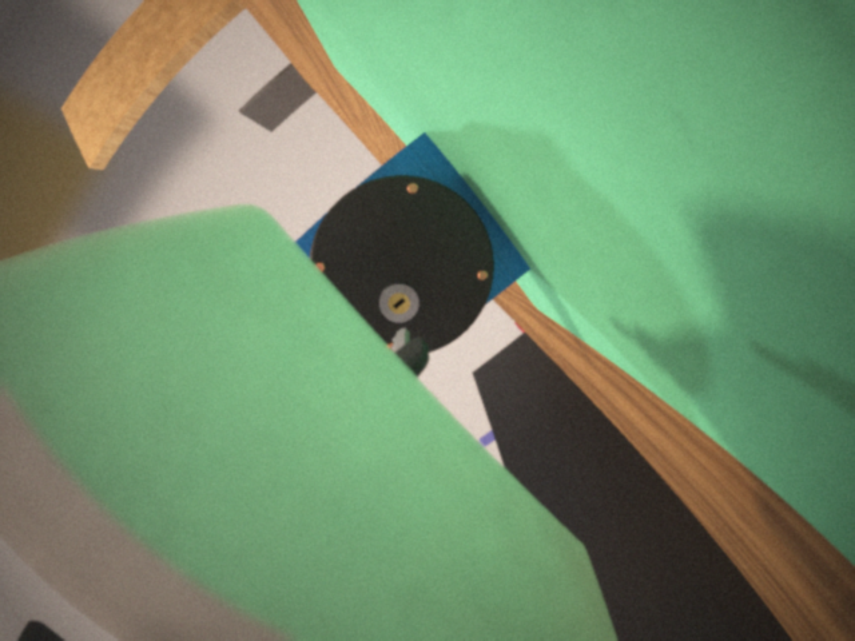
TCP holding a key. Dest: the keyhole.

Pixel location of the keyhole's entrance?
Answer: (399, 303)
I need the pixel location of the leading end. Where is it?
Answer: (400, 332)
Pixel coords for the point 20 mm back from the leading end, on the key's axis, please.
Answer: (399, 352)
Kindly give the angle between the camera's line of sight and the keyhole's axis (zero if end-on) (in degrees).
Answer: 14.6°
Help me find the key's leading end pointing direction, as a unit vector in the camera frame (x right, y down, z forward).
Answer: [-0.04, -0.32, 0.95]
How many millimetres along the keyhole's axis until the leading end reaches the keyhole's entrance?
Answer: Hard to tell when looking along the axis: probably 62 to 86 mm. A look from the side would settle it.
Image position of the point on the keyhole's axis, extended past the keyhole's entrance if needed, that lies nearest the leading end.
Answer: (397, 346)
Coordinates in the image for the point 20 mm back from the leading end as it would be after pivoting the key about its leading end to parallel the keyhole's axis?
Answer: (400, 350)
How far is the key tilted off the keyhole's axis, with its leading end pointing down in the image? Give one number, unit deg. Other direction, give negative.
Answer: -1.5
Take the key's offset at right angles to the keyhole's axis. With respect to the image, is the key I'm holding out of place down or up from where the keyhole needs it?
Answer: up
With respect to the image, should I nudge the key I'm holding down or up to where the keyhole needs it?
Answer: down
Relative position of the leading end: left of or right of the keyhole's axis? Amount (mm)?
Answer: Right, 1.3 mm
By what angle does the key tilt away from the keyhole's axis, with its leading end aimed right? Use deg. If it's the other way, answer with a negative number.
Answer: 1.7
